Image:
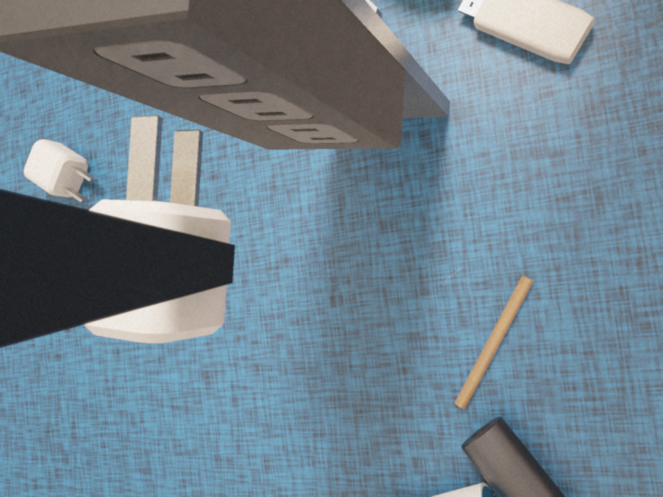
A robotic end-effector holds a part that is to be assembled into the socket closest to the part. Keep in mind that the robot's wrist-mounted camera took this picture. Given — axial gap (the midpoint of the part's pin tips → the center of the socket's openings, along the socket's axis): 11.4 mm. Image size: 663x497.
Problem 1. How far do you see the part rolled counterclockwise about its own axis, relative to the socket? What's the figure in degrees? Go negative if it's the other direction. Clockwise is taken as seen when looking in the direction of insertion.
0.0
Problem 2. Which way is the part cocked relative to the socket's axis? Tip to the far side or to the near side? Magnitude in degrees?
Near side, 0.1°
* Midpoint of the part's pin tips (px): [169, 123]
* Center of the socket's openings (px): [174, 67]
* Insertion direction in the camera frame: [0.07, -1.00, 0.00]
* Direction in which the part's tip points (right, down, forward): [0.06, -1.00, 0.00]
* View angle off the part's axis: 79.3°
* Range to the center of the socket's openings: 12.6 cm
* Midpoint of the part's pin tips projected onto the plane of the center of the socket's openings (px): [172, 66]
